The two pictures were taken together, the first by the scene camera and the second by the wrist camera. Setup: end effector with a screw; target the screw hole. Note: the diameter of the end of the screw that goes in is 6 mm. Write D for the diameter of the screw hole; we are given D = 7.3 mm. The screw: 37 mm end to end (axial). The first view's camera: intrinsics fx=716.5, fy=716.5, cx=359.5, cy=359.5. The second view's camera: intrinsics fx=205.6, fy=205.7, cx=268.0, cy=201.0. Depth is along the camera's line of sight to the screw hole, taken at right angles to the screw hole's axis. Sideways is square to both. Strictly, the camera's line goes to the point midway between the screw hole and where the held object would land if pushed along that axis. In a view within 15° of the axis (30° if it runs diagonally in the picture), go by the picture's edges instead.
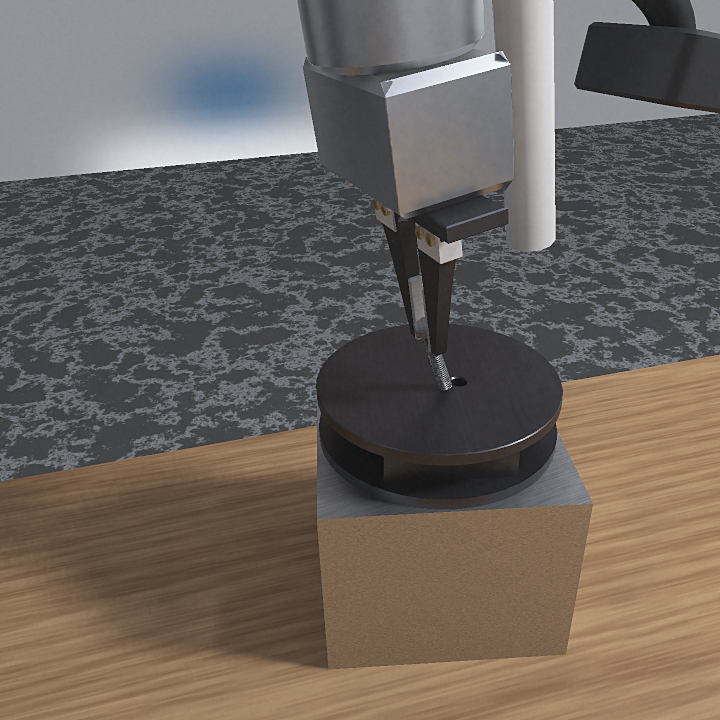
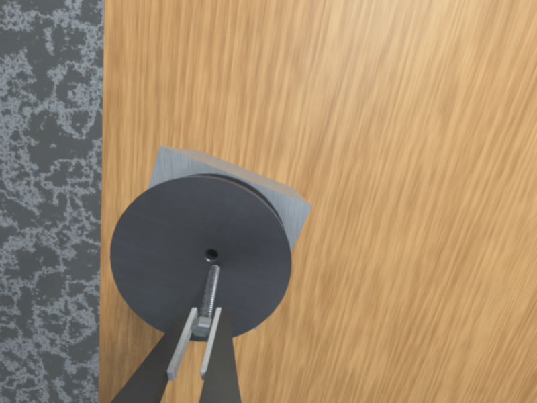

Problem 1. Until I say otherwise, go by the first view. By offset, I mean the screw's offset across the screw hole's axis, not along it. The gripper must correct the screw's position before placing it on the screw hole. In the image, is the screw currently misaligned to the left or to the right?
To the left

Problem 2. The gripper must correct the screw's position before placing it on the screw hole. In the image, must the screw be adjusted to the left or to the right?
To the right

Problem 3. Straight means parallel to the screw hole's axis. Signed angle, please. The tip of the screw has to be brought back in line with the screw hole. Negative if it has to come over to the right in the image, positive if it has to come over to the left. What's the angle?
15°

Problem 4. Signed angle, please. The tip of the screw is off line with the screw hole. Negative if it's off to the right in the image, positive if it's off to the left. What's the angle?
-15°

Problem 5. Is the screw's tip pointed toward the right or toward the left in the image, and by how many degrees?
Toward the right, 15°

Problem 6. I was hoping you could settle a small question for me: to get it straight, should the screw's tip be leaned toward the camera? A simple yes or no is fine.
Yes

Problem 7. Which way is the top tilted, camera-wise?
Toward the camera.

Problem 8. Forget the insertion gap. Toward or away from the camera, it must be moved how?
Away from the camera

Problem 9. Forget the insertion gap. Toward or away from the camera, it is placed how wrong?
Too much toward the camera

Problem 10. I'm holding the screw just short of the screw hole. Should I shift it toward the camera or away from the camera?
I should shift it away from the camera.
